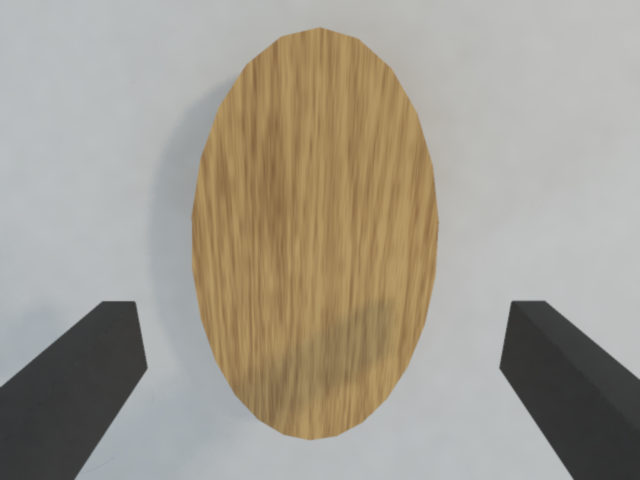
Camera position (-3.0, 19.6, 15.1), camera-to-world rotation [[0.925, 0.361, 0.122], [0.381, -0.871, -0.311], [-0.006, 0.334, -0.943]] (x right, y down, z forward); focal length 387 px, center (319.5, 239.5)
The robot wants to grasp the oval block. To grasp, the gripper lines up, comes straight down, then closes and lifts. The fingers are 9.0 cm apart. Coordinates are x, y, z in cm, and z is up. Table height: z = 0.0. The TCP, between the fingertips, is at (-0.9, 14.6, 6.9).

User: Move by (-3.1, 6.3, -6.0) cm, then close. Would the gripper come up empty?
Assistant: Yes

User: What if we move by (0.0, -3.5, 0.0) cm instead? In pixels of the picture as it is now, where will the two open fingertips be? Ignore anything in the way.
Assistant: (110, 437) and (435, 437)

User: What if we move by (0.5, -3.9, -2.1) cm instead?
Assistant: (156, 399) and (428, 399)

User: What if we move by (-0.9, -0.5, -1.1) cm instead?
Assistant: (123, 318) and (450, 317)

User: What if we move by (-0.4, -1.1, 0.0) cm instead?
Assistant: (116, 366) and (468, 366)
